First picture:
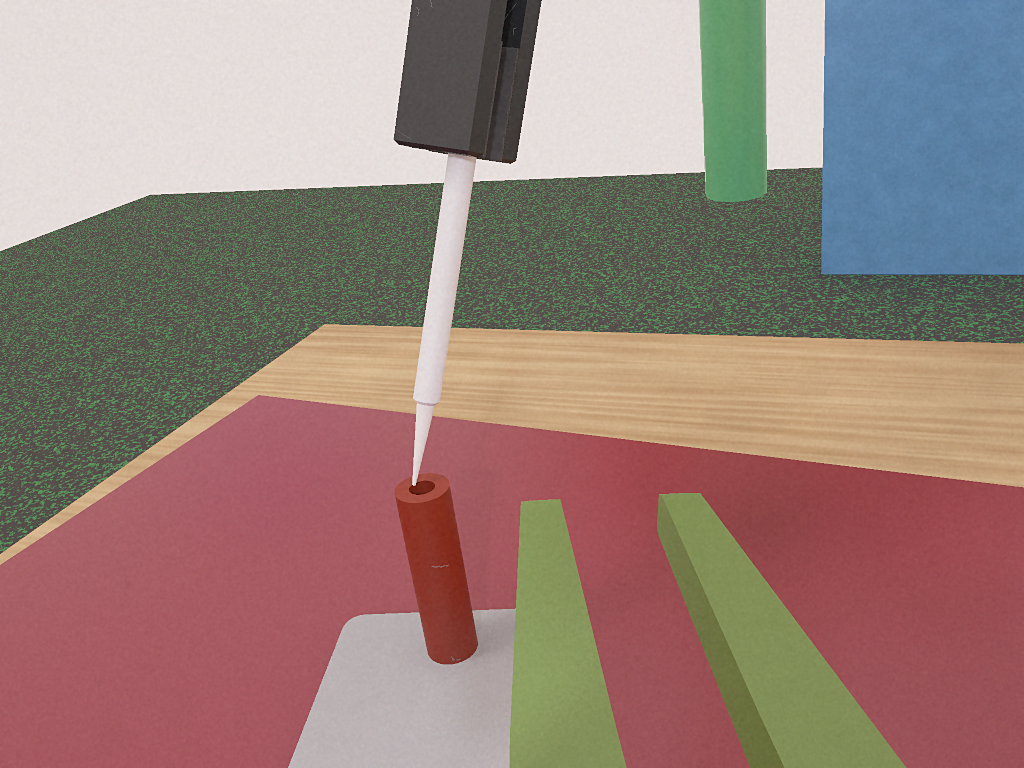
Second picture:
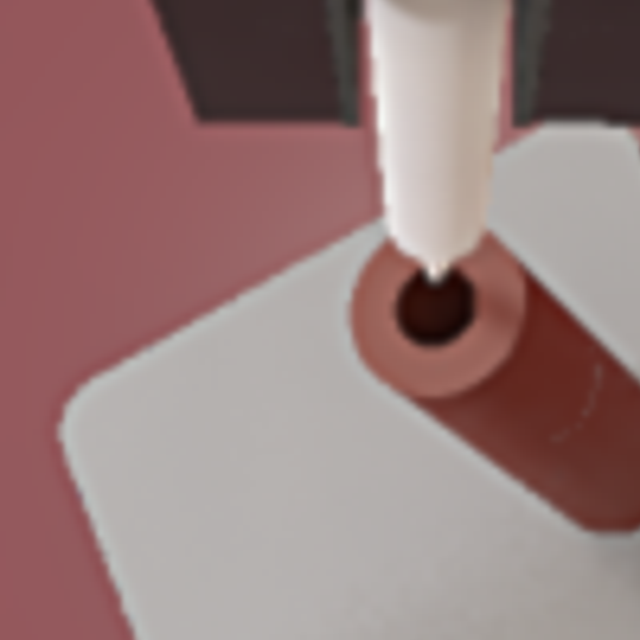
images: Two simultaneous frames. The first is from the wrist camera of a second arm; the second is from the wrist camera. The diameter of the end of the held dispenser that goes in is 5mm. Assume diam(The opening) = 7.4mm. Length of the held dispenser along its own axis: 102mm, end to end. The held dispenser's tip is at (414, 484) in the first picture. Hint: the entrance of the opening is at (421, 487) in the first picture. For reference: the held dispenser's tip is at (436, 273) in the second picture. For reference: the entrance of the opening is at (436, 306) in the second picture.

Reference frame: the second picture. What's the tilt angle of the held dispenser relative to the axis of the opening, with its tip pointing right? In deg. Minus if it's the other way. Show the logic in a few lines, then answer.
Tip at (436, 273)
50 mm back along its center line: (437, 133)
If it were straight, that would be at (187, 50)
The difference has a component of 235.1 px right
At about 14.46 px/mm, that's 235.1 / 14.46 = 16.3 mm
Its rear end leans asin(16.3 / 50) = 19° that way, so its tip points left
So: -19
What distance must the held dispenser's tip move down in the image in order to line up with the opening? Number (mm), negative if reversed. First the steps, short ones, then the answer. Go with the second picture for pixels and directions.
Tip at (436, 273), opening at (436, 306)
Gap along the axis ≈ 0.3 mm
Pushed straight in, it lands at (437, 274)
Its miss has a component of 31.5 px up in the image
Scale that way ≈ 11.5 px/mm
Offset = 31.5 / 11.5 = 2.7 mm
So: 2.7
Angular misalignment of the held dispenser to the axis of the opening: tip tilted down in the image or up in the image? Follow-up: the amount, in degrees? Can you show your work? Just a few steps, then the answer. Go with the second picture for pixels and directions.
Tip at (436, 273)
50 mm back along its center line: (437, 133)
If it were straight, that would be at (187, 50)
The difference has a component of 98.9 px down in the image
At about 14.24 px/mm, that's 98.9 / 14.24 = 6.9 mm
Its rear end leans asin(6.9 / 50) = 8° that way, so its tip points up in the image
So: up, 8°
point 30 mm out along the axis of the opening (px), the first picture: (403, 390)
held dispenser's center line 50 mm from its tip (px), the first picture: (439, 308)
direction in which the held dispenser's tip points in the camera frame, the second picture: [0.02, 0.14, 0.99]
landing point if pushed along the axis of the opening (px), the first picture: (414, 485)
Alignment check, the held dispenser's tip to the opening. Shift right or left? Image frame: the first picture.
right
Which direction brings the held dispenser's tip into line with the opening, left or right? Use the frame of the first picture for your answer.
right
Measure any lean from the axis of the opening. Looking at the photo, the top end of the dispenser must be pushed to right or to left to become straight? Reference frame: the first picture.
left
